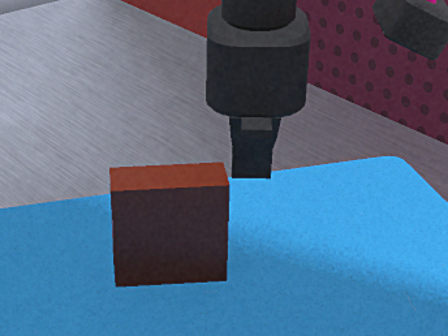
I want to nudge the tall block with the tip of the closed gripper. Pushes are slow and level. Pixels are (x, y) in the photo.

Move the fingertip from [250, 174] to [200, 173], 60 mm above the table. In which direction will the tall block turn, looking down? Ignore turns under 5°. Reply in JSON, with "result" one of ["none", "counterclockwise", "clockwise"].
{"result": "counterclockwise"}
